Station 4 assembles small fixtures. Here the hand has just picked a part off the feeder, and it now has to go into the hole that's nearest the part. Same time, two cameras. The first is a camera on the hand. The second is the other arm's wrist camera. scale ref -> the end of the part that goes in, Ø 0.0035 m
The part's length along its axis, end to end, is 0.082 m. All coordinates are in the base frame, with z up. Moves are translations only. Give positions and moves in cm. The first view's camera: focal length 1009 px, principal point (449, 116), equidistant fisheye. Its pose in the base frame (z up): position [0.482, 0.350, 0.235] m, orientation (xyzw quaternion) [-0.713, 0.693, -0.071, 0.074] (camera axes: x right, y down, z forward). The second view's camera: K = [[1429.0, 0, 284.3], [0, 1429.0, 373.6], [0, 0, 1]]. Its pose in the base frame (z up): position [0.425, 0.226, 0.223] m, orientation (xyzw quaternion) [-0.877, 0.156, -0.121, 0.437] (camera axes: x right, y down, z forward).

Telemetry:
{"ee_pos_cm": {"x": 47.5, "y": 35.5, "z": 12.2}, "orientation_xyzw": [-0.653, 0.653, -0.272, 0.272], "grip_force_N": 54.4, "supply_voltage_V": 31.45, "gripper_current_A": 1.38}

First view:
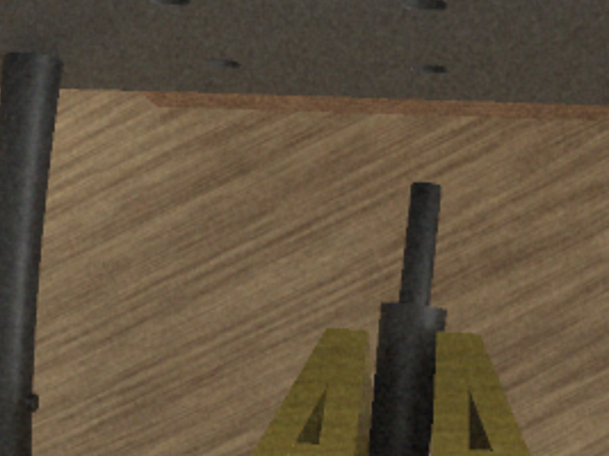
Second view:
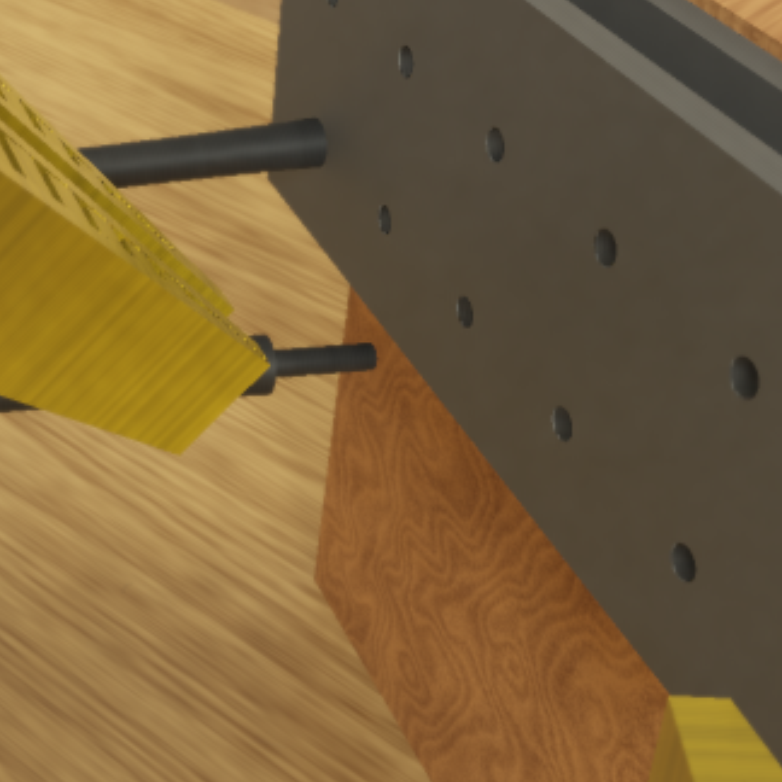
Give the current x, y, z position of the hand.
{"x": 47.5, "y": 35.5, "z": 12.2}
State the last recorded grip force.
54.4 N
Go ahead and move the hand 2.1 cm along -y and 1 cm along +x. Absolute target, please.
{"x": 48.5, "y": 33.4, "z": 12.2}
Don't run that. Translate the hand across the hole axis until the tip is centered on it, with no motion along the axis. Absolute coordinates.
{"x": 47.5, "y": 35.5, "z": 12.6}
